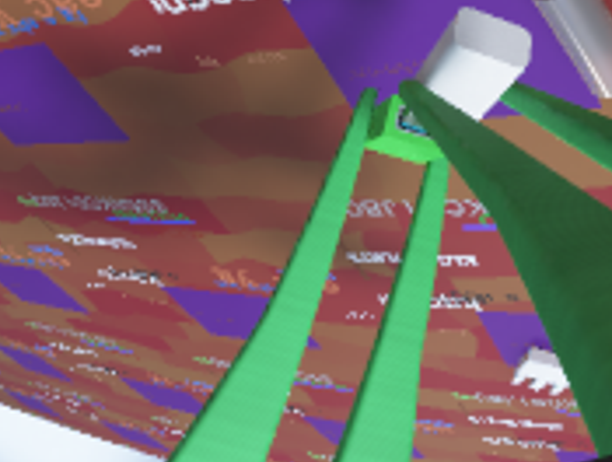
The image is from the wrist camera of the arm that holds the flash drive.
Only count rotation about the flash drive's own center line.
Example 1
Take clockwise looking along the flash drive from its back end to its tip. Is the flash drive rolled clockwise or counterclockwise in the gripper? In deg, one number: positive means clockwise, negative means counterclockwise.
24
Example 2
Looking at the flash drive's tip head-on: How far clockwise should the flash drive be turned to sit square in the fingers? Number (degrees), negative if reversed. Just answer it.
24
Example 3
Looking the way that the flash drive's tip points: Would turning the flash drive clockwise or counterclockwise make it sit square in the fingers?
Counterclockwise
